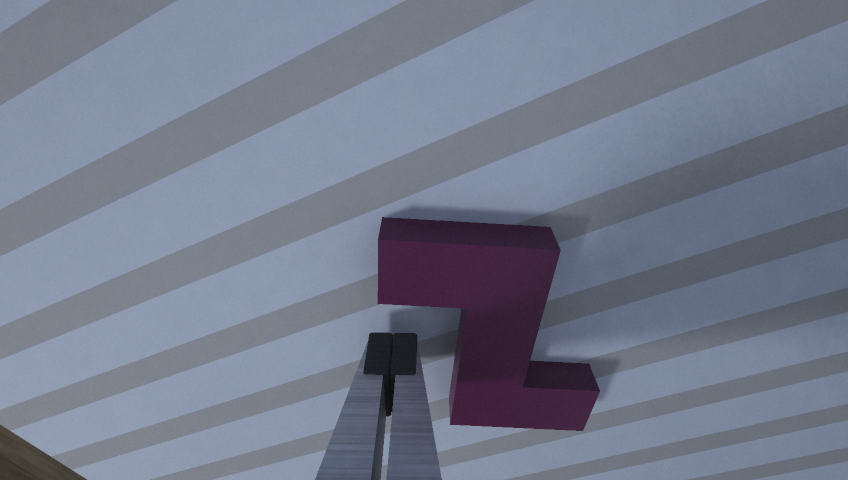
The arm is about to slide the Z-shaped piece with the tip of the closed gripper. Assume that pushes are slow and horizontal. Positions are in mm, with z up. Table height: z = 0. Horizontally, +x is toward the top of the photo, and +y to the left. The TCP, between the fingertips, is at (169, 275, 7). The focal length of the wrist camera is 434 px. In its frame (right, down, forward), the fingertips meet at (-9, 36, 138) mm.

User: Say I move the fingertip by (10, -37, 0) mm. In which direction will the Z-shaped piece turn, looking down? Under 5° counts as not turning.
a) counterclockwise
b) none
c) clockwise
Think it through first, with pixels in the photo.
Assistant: The push goes from (394, 354) to (513, 332).
In the photo, it goes mostly right.
The center of mass is at (494, 336).
The push's line passes through the center of mass.
Pushing right, through the center of mass, slides it with almost no turn.
Answer: b

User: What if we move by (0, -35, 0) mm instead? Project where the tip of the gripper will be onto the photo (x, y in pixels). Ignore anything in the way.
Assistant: (503, 355)

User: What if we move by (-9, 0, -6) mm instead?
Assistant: (396, 360)
